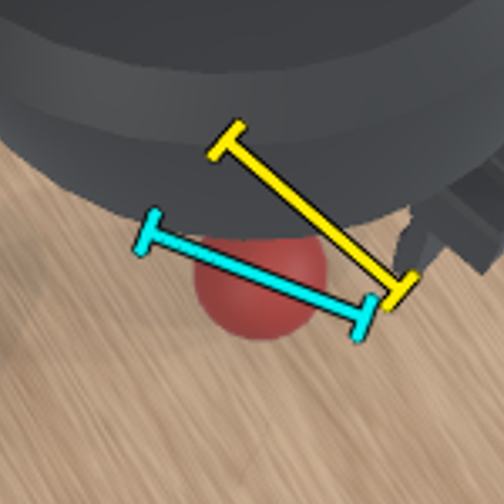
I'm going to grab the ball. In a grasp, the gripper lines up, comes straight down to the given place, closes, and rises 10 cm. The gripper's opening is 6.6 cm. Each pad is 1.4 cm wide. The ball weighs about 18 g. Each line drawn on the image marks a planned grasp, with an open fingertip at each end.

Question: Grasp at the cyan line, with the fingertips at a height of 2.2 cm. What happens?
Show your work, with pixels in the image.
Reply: Open fingertips: (147, 232) and (364, 318)
Way in: clear.
The fingers overlap it by 1.6 cm from their tips.
Width at the pads: 3.6 cm
Once gripped, the pads press on it about 10° from head-on.
Weight: about 18 g
Center of mass: (260, 273), 0.1 cm horizontally from the middle of where it's gripped
The pads can hold that.
Answer: It's held firmly, and lifts cleanly.
